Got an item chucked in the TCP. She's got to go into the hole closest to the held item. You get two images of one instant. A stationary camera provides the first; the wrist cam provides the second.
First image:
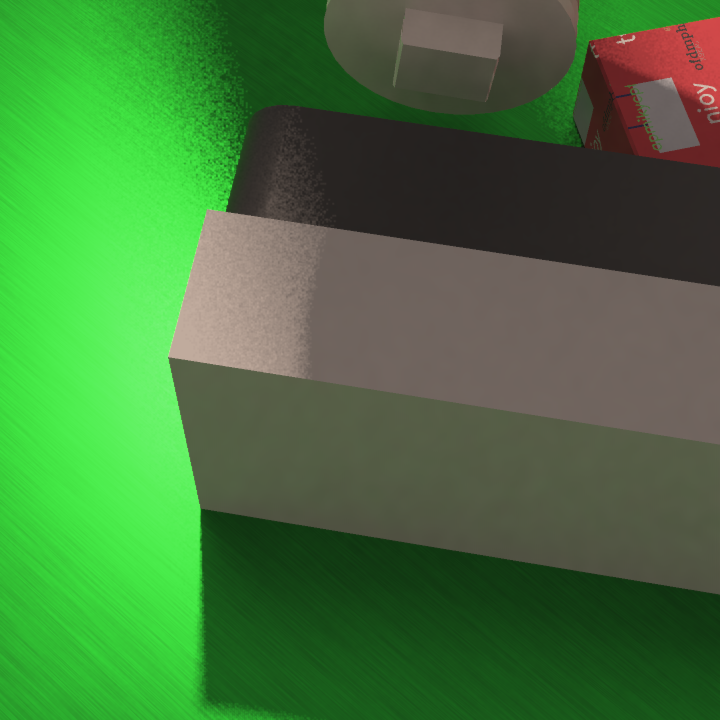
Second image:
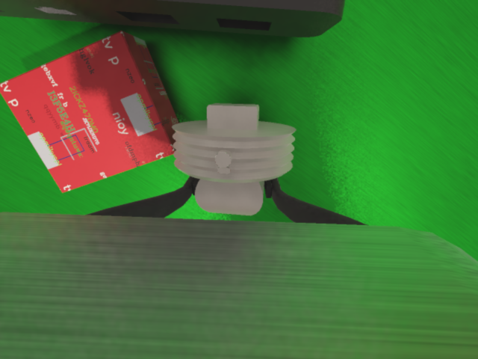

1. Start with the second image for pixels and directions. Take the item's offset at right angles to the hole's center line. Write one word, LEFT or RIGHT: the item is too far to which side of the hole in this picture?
LEFT
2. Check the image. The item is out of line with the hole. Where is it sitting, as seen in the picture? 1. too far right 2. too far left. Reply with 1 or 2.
2
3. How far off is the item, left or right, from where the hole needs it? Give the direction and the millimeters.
1.9 mm left
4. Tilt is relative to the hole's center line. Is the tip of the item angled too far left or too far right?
Too far left
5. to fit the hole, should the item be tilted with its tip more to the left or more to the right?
right
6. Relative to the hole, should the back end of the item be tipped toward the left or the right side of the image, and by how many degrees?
Toward the left side, 3 degrees
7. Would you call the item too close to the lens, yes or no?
Yes
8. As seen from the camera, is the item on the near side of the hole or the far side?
near
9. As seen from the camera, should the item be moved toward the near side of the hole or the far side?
far
